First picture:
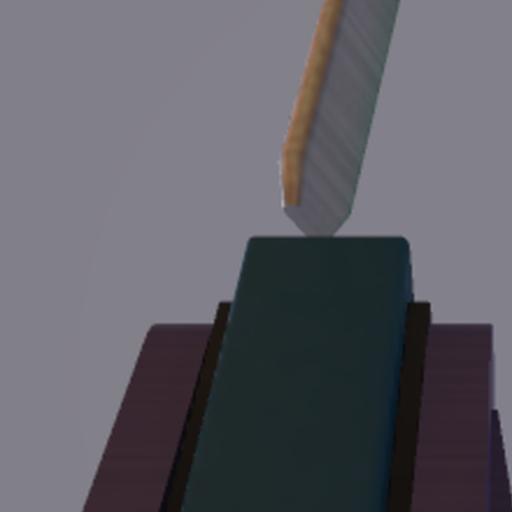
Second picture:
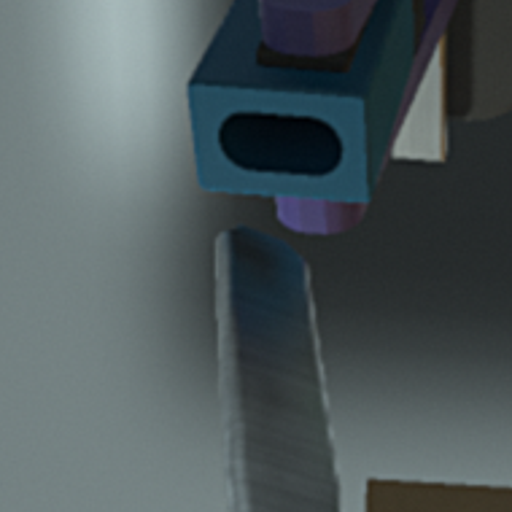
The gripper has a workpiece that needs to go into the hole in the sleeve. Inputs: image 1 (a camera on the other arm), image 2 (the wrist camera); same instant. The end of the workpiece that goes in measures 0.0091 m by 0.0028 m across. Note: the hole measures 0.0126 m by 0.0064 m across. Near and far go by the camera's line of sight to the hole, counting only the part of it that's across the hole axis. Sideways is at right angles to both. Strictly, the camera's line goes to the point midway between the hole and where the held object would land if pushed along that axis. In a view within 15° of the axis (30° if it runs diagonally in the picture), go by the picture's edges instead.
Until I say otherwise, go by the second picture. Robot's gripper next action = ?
Tilt the workpiece's tail end 9.6° left and 11.2° away from the camera, pivoting on its leading end. Roll it 23.9° counterclockwise, as seen from its tail end. Shift the workpiece 1.7 mm left and 3.8 mm toward the camera. Then guide it straight in.
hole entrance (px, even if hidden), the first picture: (340, 325)
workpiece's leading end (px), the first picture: (306, 225)
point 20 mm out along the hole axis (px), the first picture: (364, 172)
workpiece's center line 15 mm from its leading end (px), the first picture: (339, 94)
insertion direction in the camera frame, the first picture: [0.00, 0.69, -0.72]
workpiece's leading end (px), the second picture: (260, 240)
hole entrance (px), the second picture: (280, 144)
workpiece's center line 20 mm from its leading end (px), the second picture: (268, 328)
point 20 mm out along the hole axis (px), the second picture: (240, 238)
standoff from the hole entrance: 12.5 mm
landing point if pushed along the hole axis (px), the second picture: (284, 182)
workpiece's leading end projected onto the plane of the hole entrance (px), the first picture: (286, 325)

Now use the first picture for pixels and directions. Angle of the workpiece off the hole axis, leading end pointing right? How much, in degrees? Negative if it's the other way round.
-2.7

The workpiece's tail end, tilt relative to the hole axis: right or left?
right

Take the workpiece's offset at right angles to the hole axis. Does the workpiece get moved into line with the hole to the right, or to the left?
right

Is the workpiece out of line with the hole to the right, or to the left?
left
